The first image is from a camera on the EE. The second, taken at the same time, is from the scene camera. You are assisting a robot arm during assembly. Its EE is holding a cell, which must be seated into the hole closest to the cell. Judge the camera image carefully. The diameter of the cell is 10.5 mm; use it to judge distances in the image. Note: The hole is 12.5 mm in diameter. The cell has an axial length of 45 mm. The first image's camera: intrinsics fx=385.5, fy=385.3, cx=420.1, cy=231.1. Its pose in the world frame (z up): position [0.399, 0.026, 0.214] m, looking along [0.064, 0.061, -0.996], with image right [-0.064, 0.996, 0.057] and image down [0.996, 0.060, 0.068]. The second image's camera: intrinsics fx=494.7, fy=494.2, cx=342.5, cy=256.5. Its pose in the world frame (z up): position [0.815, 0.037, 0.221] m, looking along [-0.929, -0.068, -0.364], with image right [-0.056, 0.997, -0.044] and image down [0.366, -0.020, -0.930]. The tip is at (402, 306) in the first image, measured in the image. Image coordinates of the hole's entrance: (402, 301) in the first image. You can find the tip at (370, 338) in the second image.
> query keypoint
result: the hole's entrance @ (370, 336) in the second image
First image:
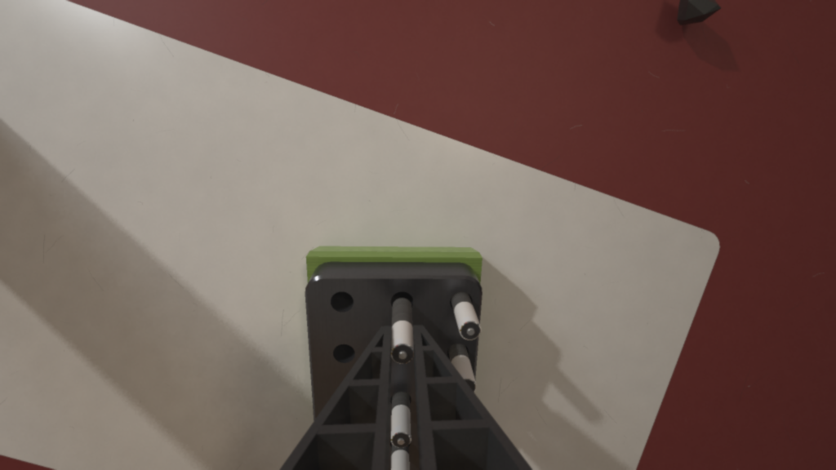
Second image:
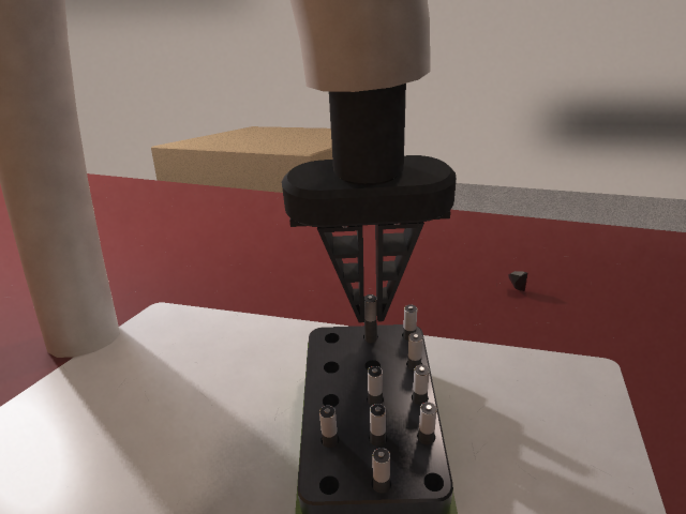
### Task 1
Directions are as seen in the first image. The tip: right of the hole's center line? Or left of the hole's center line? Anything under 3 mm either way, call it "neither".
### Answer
neither

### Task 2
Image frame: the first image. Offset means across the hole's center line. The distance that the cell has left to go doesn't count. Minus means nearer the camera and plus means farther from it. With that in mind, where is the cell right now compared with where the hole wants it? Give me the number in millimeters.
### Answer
+2.6 mm

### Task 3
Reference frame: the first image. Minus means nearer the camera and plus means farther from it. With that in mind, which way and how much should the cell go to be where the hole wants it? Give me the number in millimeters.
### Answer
-2.6 mm

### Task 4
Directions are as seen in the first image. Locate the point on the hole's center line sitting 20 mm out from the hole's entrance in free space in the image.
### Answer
(402, 320)

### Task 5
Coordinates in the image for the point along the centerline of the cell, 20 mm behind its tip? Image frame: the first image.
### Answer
(402, 325)

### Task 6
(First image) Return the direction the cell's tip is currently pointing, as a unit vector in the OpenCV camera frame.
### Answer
[-0.05, -0.30, 0.95]

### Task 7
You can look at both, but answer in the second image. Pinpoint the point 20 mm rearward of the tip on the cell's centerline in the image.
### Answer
(370, 321)

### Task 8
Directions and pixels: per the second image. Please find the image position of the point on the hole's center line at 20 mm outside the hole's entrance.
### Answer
(370, 319)

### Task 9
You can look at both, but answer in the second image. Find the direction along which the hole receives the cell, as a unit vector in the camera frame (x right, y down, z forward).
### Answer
[0.04, 0.82, 0.57]

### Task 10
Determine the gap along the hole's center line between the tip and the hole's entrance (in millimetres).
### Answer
0.2 mm

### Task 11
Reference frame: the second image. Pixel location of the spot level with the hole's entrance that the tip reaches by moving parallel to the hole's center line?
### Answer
(370, 338)

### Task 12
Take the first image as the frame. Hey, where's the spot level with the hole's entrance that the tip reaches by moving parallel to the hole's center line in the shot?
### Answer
(402, 306)
